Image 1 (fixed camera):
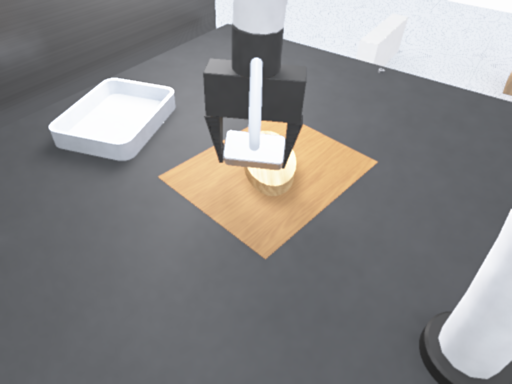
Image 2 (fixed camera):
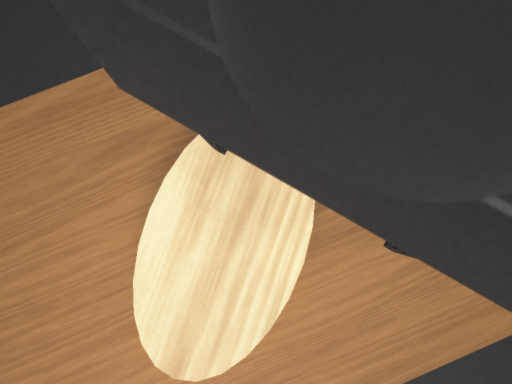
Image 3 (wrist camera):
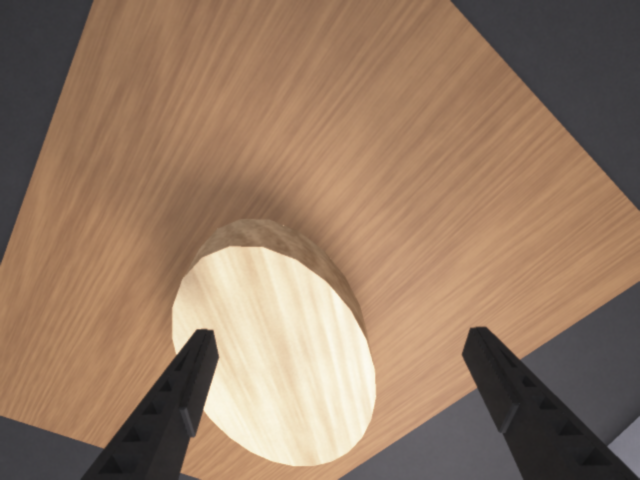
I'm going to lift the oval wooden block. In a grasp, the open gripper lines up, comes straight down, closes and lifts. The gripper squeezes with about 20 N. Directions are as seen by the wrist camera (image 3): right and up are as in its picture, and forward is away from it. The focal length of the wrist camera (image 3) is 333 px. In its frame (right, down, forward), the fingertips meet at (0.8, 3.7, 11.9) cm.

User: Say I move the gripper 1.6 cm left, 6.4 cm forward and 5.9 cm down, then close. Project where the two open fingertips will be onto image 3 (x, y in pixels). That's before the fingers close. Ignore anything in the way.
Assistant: (223, 414) and (385, 412)

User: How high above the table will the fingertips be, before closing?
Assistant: 1.0 cm

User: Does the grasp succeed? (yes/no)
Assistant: yes
